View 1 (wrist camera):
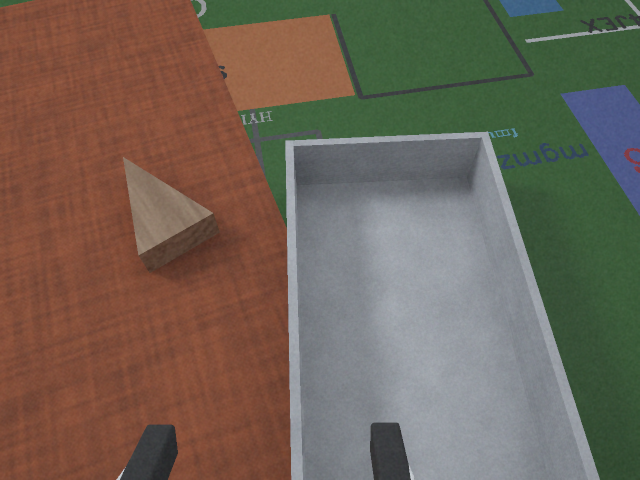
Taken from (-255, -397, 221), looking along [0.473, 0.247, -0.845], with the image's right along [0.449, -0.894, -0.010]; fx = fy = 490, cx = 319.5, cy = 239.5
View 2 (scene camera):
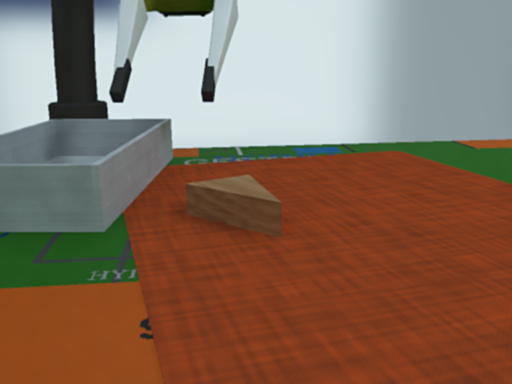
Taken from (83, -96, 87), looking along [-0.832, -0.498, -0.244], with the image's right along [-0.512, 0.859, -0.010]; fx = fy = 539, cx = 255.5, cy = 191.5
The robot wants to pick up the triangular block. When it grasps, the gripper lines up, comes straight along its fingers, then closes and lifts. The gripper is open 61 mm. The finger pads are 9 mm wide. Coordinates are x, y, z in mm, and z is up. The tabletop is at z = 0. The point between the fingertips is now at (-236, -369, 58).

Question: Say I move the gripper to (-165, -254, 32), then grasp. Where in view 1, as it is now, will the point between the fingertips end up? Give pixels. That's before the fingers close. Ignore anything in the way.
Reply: (144, 197)

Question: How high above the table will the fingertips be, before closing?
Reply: 32 mm

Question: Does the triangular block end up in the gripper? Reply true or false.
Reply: false

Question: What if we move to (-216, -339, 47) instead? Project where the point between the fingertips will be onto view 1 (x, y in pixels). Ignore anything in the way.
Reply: (230, 353)

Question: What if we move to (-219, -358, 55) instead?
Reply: (269, 379)

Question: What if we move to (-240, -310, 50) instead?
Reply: (125, 375)

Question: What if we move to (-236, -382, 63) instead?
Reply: (308, 455)

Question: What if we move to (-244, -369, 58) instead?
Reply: (259, 465)

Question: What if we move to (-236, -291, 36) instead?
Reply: (104, 353)
